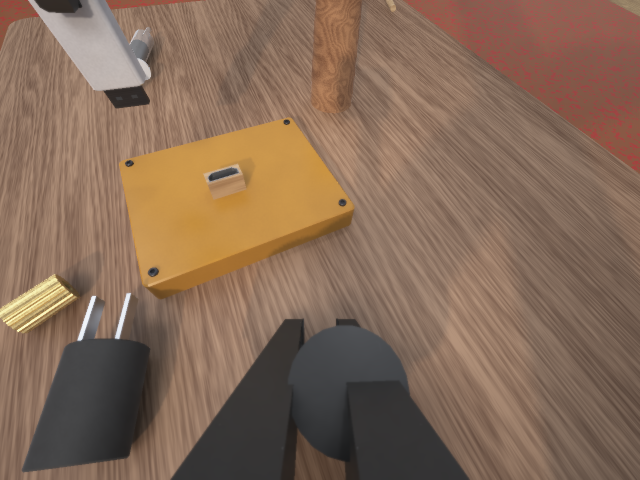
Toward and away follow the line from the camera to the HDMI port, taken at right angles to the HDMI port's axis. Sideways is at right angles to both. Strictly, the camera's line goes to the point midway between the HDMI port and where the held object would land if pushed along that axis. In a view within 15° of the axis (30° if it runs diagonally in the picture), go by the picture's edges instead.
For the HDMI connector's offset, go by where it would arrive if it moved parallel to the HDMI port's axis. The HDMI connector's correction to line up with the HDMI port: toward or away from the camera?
Toward

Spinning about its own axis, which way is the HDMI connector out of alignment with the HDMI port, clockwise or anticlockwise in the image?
It's out clockwise.

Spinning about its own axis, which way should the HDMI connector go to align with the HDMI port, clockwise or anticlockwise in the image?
It should go anticlockwise.

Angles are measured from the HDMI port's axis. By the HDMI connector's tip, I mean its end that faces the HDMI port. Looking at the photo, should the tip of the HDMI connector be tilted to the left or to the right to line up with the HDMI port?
To the left.

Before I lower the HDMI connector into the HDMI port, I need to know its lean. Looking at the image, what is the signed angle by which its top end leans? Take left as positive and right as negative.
5°

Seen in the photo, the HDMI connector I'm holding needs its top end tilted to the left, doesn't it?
No

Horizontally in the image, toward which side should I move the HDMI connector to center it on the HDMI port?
The right.

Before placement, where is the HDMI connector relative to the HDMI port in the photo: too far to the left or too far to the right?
It's too far to the left.

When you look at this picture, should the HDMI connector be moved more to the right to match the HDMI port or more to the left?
right
